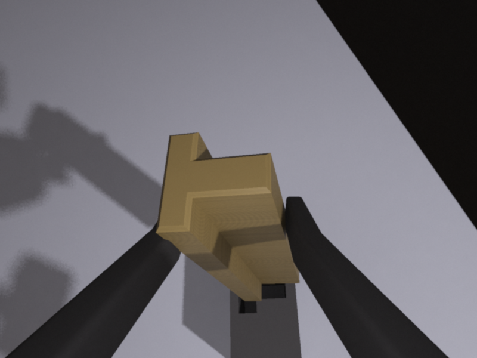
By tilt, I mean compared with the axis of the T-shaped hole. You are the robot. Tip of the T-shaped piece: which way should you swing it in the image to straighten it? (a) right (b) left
b
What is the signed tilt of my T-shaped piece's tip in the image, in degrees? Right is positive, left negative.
6.0°
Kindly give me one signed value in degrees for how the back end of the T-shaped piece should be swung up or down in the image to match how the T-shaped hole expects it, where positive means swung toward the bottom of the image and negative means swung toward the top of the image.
+2.9°
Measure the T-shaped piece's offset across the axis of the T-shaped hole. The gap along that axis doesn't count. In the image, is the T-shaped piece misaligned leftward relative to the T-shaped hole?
No
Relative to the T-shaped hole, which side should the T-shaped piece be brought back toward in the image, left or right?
Left
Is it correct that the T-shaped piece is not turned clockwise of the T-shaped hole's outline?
No
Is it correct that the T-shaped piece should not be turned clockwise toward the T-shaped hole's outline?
Yes
